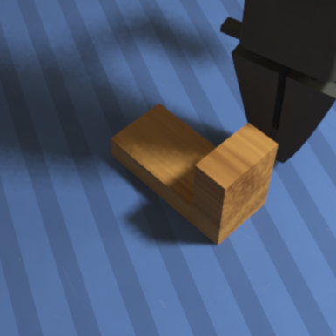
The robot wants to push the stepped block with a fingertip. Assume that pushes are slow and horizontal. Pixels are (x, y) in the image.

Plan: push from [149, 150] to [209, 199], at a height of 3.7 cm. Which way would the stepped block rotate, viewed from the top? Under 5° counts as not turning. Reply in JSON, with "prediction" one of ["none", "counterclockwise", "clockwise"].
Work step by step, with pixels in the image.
In the image, it goes mostly right.
The center of mass is at [202, 172]. Projected to the push's height, it's at [204, 156].
The push's line passes below the center of mass.
Pushing right, below the center of mass, turns it counterclockwise.
Answer: {"prediction": "counterclockwise"}
